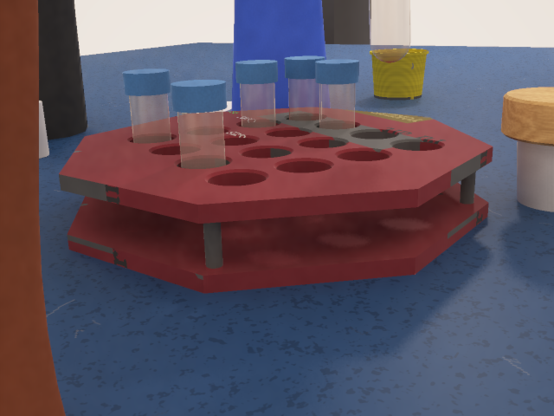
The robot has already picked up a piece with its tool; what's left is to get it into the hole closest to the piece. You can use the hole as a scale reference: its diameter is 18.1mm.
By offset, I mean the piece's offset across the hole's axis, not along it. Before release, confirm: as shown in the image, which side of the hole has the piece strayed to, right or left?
Right
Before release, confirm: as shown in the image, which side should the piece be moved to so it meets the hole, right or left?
Left
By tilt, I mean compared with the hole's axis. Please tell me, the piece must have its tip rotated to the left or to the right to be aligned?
To the left.
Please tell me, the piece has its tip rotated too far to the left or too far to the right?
Too far to the right.
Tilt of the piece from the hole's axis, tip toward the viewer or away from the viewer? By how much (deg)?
Away, 2 degrees
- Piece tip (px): (390, 62)
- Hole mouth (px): (373, 133)
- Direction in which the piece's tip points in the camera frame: [0.08, 0.94, 0.33]
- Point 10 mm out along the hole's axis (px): (374, 108)
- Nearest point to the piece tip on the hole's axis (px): (375, 61)
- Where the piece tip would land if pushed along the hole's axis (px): (388, 135)
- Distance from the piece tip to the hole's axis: 0.0063 m
